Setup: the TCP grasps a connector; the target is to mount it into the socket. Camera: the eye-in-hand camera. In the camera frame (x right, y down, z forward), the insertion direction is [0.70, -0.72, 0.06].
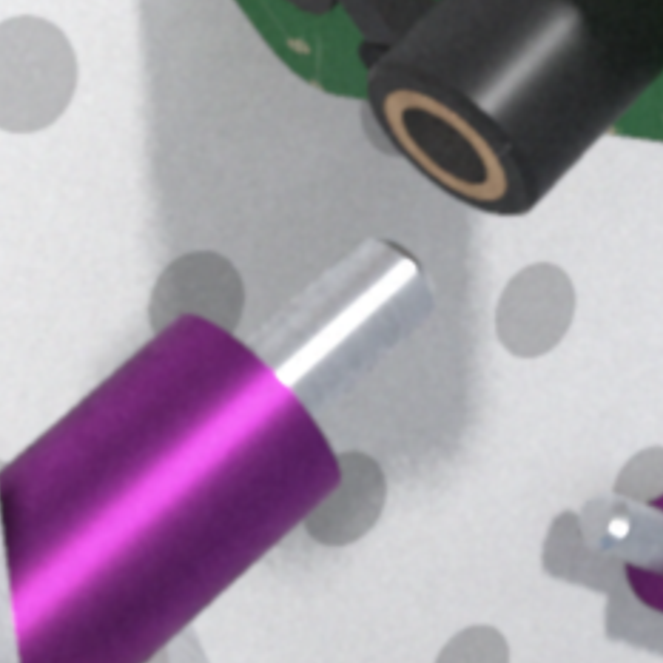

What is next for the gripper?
Tilt the connector's rear end 5 degrees right and 5 degrees away from the camera, pivoting on its tip. Move the connector 3.0 mm left and 1.5 mm towards the camera. Then guide it straight in.
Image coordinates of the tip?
x=405, y=268
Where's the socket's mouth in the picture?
x=444, y=145
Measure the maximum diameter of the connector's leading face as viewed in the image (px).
73
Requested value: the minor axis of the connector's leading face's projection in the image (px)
30
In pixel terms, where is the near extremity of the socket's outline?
x=459, y=128
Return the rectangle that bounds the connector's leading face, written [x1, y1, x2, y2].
[378, 240, 433, 296]
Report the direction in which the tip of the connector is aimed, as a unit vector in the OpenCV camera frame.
[0.75, -0.64, 0.14]
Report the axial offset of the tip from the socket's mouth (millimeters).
5.8
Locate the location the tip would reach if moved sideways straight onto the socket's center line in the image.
x=369, y=223
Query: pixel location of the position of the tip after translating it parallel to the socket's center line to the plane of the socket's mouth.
x=479, y=191
